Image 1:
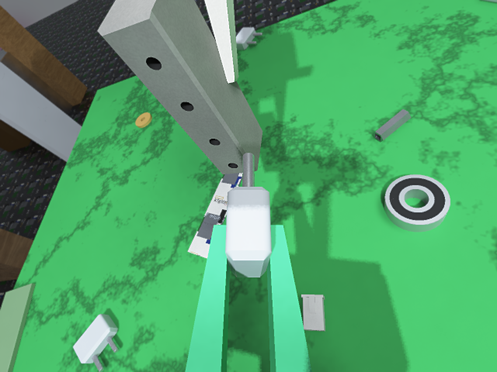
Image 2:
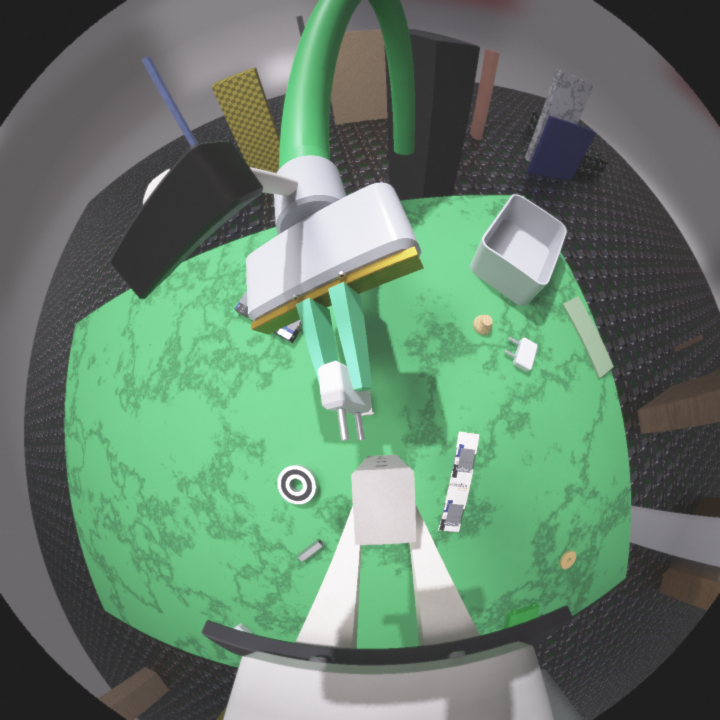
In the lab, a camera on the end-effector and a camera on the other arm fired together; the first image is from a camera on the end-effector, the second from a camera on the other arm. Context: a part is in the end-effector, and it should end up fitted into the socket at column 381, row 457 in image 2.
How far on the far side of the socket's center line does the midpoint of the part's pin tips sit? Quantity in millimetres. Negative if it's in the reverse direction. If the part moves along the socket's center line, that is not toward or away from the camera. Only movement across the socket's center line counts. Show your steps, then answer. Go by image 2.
Image 2: tip at (354, 440), socket at (381, 457)
Image 1: tip at (248, 167), socket at (224, 154)
Let g be the gap along the axis, d the offset away from image 2's camera, and s the offset to the right in image 2
s ≈ -14.4 mm
In image 2 it looks 9.9 mm out along the axis: 1.0 g + 0.06 d = 9.9
In image 1 it looks 10.6 mm across the axis (right is positive): 0.58 d - 0.82 s = 10.6
Solving: g = 10.0 mm, d = -2.1 mm
Answer: -2.1
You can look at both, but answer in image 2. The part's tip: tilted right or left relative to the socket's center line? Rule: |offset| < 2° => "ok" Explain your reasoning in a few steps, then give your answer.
Tip at (354, 440)
30 mm back along its center line: (346, 388)
If it were straight, that would be at (352, 386)
The difference has a component of 5.9 px left
At about 1.77 px/mm, that's 5.9 / 1.77 = 3.3 mm
Its back end leans asin(3.3 / 30) = 6° that way, so its tip points right
Answer: Right
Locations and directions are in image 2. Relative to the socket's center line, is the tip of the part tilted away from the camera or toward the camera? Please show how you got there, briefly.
If it were straight, the part would be seen about 90° from end-on
It's seen about 94° from end-on
Its back end leans 94 - 90 = 4° away from the camera, so its tip points toward the camera
Answer: Toward
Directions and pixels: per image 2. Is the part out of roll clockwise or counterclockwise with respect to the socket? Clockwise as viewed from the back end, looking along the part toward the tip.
Clockwise
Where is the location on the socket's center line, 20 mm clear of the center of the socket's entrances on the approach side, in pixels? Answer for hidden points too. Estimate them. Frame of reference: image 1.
(216, 194)
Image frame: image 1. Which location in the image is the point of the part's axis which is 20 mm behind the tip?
(248, 213)
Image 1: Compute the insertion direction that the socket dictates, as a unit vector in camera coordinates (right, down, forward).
[0.13, -0.88, 0.46]
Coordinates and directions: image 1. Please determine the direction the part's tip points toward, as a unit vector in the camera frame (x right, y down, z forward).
[0.00, -0.89, 0.45]
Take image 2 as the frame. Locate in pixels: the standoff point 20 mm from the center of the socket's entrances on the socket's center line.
(379, 421)
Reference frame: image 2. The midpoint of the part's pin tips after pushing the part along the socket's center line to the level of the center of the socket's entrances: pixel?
(354, 458)
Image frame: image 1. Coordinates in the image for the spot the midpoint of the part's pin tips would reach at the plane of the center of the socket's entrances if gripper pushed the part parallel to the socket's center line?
(251, 147)
